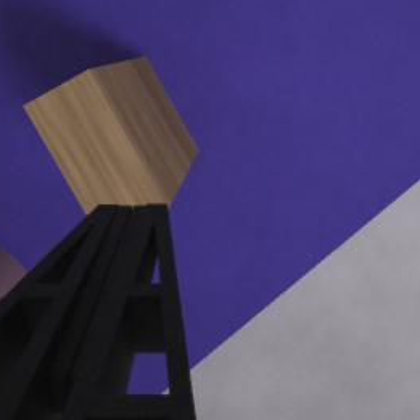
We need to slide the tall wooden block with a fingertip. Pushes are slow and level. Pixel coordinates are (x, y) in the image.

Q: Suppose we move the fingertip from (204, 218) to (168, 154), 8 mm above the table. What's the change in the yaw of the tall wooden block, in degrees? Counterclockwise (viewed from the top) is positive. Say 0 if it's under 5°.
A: 0
